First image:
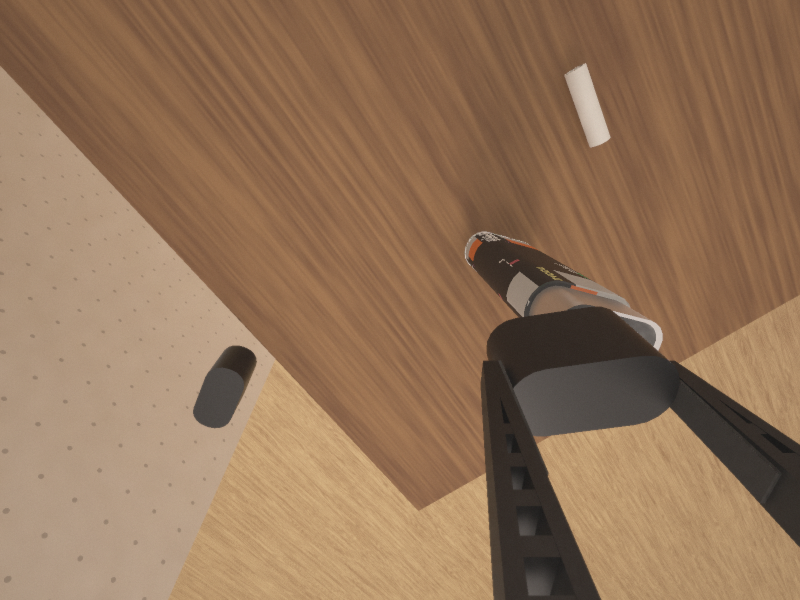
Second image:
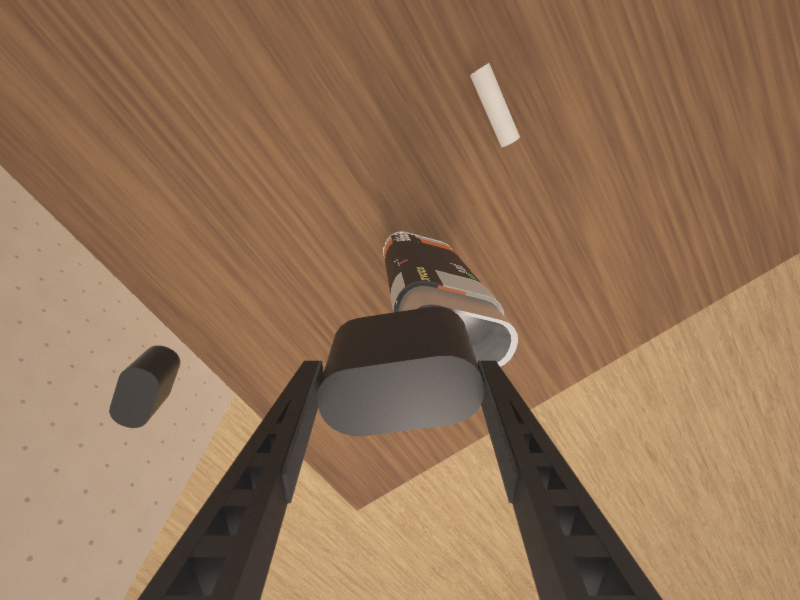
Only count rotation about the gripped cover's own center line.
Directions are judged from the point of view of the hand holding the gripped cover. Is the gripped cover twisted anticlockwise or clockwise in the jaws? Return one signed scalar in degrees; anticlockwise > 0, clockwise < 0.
10
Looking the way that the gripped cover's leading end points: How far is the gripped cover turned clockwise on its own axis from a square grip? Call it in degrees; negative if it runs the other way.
-10
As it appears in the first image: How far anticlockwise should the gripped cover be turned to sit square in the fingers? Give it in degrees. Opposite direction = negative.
-10
